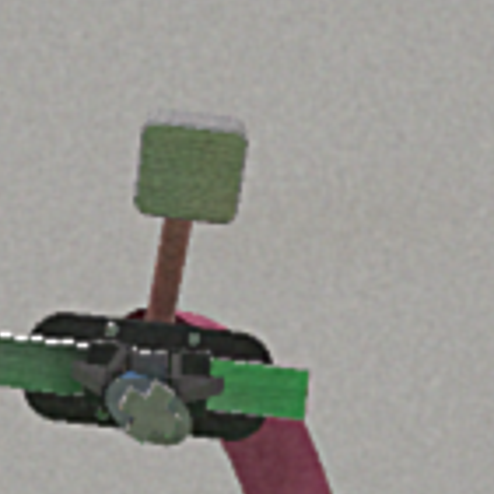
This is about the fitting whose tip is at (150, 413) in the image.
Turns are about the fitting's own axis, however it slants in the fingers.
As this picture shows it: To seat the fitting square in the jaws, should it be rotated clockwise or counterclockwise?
counterclockwise
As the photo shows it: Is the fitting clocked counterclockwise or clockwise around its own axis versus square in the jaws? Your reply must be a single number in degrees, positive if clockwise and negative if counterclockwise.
25
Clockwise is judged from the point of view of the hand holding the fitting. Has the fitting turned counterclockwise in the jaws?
yes
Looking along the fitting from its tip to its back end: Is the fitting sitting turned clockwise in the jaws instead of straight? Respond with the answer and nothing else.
yes
